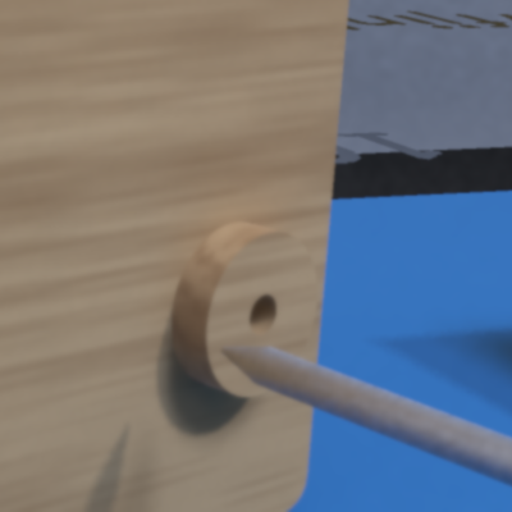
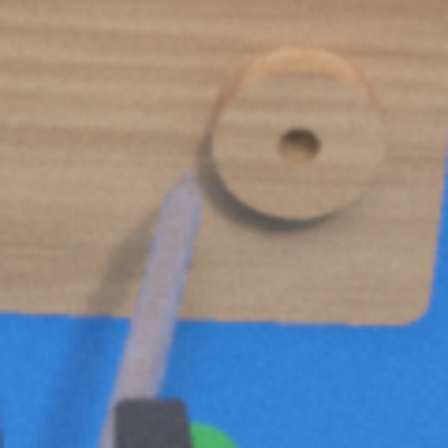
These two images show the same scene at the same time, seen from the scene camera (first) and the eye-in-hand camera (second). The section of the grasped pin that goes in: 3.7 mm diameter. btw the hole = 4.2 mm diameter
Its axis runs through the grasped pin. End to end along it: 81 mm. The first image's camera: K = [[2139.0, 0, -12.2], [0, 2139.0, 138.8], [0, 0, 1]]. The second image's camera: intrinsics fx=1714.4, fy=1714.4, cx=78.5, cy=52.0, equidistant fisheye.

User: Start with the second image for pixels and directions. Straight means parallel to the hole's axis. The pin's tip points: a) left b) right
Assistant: b
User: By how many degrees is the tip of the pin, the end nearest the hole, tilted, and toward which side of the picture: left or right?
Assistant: 5.9° to the right
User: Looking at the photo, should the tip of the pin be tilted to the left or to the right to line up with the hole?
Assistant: To the left.
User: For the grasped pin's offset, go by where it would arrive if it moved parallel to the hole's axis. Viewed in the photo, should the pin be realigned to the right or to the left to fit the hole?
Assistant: Right
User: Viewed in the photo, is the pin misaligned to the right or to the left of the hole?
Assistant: Left
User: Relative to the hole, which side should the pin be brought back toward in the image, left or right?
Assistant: Right
